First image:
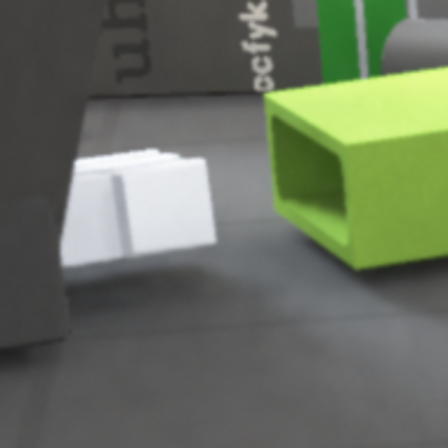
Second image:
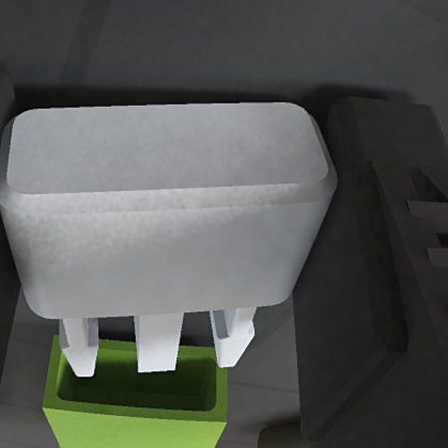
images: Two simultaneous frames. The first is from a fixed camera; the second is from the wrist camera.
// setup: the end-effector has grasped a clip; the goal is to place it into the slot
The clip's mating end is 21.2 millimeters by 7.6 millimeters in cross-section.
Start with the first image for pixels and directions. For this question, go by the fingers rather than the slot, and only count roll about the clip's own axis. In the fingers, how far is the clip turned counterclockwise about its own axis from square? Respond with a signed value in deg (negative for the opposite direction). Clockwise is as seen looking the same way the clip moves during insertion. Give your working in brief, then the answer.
Across its tip, its midline runs from (178, 154) to (189, 237)
Square in the fingers, that would run from (179, 155) to (187, 236)
So it's rolled about 9° counterclockwise
Answer: 9
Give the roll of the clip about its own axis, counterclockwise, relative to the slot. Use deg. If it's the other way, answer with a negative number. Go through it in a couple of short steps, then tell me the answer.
Across its tip, its midline runs from (178, 154) to (189, 237)
Matched to the slot, that would run from (179, 155) to (187, 236)
So it's rolled about 9° counterclockwise
Answer: 9
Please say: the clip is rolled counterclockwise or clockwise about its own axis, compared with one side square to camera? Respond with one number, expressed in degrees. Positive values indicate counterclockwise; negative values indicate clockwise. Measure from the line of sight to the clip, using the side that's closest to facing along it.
-5
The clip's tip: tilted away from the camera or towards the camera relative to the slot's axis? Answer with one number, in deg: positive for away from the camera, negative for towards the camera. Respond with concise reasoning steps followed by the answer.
Tip at (183, 196)
10 mm back along its center line: (77, 212)
If it were straight, that would be at (77, 212)
The difference has a component of 0.0 px towards the camera
At about 2.27 px/mm, that's 0.0 / 2.27 = 0.0 mm
Its tail end leans asin(0.0 / 10) = 0° that way
Answer: 0
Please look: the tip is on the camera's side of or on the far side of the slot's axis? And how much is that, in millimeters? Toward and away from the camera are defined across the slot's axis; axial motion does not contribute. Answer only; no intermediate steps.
2.0 mm to the far side
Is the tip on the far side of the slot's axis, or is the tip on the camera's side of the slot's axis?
far side
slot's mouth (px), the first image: (308, 178)
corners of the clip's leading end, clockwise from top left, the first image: (153, 150), (204, 159), (216, 244), (164, 230)
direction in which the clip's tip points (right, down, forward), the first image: [0.94, -0.18, 0.28]
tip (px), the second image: (153, 344)
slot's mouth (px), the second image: (137, 379)
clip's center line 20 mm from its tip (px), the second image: (160, 254)
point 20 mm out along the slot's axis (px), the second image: (137, 313)
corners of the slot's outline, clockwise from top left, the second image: (62, 344), (216, 356), (216, 411), (54, 399)
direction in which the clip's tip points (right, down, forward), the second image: [-0.07, 0.68, 0.73]
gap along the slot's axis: 11.4 mm
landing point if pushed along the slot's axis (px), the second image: (151, 377)
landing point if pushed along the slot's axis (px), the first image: (302, 178)
